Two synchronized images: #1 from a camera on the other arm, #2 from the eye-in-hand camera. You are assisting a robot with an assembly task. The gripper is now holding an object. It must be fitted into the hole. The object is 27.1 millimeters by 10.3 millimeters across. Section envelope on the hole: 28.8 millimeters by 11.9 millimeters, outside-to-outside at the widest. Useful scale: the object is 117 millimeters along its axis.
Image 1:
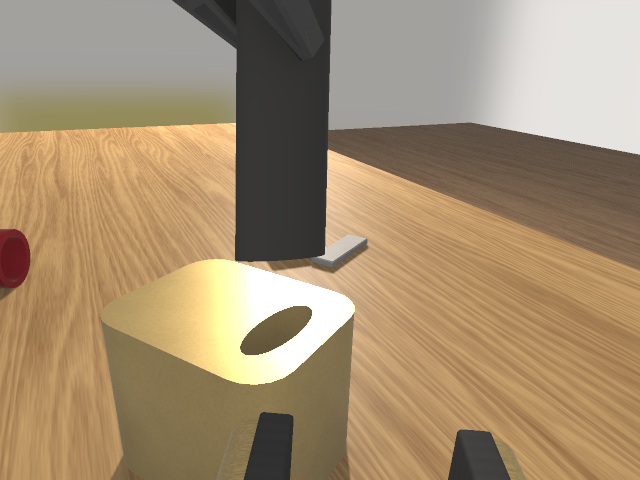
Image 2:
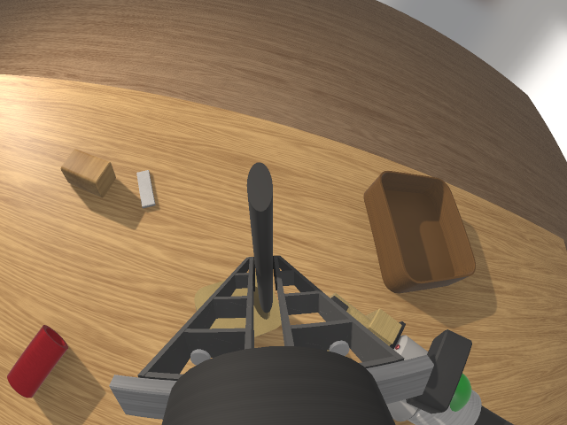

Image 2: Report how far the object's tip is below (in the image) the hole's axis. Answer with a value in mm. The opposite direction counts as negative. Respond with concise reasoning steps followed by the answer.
Tip at [265, 295], hole at [260, 302]
Gap along the axis ≈ 20.8 mm
Pushed straight in, it lands at [260, 301]
Its miss has a component of 1.7 px up in the image
Scale that way ≈ 1.2 px/mm
Offset = 1.7 / 1.2 = 1.4 mm
Answer: -1.4

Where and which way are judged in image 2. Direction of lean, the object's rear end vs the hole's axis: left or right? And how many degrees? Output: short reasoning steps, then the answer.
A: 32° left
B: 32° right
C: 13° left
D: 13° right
Tip at [265, 295]
50 mm back along its center line: [263, 264]
If it were straight, that would be at [283, 277]
The difference has a component of 18.6 px left
At about 1.68 px/mm, that's 18.6 / 1.68 = 11.1 mm
Its rear end leans asin(11.1 / 50) = 13° that way, so its tip points right
Answer: C

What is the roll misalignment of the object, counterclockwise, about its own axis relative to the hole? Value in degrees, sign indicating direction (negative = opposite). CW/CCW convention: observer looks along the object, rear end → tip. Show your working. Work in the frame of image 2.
Across its tip, its midline runs from [258, 296] to [272, 295]
Matched to the hole, that would run from [259, 298] to [272, 293]
So it's rolled about 20° clockwise
Answer: -20

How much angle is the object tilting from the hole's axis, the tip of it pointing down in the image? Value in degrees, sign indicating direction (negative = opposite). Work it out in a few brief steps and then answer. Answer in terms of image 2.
Tip at [265, 295]
50 mm back along its center line: [263, 264]
If it were straight, that would be at [283, 277]
The difference has a component of 12.8 px up in the image
At about 1.63 px/mm, that's 12.8 / 1.63 = 7.9 mm
Its rear end leans asin(7.9 / 50) = 9° that way, so its tip points down in the image
Answer: 9

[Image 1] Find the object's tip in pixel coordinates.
[282, 256]

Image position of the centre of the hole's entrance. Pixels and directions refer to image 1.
[278, 328]

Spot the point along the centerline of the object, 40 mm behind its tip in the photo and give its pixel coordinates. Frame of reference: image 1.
[285, 97]

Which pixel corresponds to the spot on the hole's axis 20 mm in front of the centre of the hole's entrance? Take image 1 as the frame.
[278, 260]

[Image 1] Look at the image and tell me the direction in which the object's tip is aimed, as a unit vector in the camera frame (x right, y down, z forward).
[-0.02, 0.99, 0.10]

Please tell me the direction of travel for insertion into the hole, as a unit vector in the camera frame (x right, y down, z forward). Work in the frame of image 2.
[-0.25, 0.47, 0.84]

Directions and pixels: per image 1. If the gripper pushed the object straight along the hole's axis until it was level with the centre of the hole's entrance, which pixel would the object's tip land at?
[283, 326]
